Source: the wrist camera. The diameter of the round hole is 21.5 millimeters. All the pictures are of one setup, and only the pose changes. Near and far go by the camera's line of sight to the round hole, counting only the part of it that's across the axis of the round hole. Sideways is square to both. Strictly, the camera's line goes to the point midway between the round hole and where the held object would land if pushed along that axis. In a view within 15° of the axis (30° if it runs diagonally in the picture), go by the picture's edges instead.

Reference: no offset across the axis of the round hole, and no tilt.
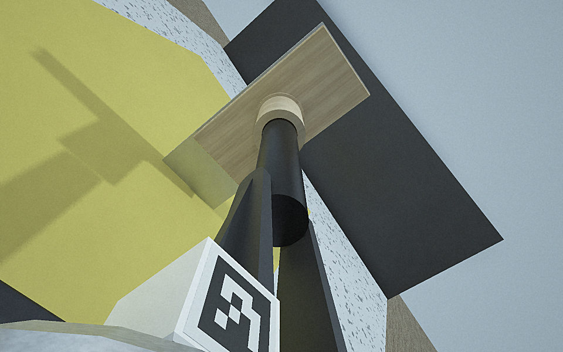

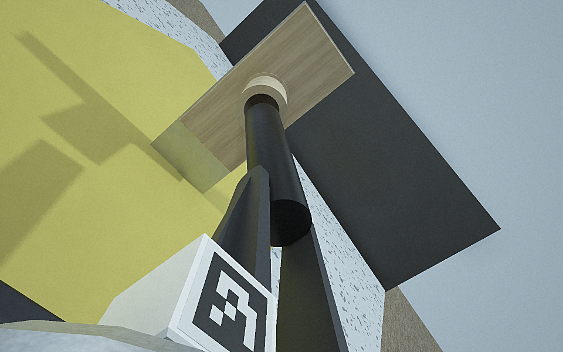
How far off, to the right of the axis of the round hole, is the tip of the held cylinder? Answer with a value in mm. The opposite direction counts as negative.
1.2
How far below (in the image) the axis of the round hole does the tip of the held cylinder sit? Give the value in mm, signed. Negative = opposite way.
2.6
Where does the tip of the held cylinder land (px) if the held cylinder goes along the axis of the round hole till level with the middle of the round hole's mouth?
(263,116)

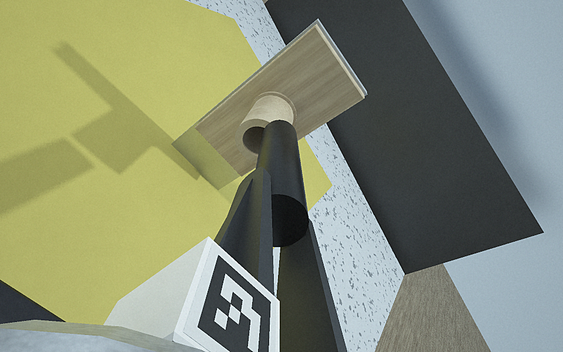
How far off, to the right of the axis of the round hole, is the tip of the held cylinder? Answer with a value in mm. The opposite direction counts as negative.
9.8
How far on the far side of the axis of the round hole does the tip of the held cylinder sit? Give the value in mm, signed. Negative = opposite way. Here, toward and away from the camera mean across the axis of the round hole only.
-12.7
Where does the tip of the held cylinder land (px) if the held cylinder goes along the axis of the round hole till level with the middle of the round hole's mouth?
(281,132)
